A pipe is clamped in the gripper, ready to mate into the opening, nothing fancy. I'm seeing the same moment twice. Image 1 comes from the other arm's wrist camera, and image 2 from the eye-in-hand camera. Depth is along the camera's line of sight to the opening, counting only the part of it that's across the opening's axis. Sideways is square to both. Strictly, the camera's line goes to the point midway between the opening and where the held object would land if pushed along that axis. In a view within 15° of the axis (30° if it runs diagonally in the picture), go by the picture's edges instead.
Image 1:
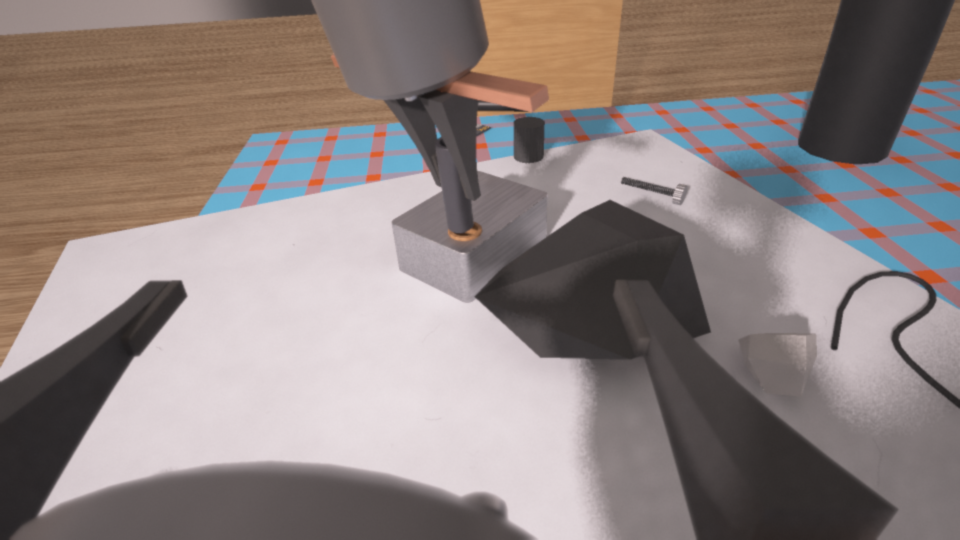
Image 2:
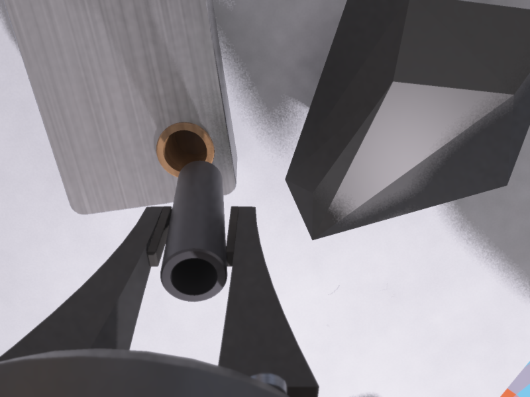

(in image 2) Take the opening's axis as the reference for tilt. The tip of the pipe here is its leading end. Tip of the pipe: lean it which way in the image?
Right
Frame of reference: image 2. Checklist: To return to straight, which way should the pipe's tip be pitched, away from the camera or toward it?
The tip should be pitched 4° away from the camera.
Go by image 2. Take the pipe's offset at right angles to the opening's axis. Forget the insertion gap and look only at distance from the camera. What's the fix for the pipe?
Move it toward the camera.
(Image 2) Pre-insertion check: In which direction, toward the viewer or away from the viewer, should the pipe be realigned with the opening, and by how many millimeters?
Toward the viewer, 5 mm
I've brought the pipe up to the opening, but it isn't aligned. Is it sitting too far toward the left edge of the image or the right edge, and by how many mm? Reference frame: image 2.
The right edge, 8 mm
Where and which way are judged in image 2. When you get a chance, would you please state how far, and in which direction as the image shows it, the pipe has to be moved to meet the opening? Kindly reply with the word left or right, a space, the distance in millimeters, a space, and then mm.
left 8 mm
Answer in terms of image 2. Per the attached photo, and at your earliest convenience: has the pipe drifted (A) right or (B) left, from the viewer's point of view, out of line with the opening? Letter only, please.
A
